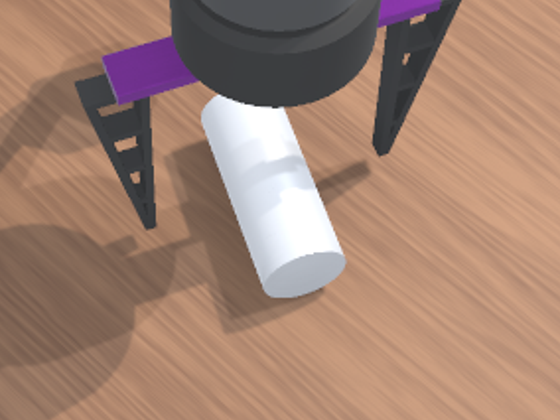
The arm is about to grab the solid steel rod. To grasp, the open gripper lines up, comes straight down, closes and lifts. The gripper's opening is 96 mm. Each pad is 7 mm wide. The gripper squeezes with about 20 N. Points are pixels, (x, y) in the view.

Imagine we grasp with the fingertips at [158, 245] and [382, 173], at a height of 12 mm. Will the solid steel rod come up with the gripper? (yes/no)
yes
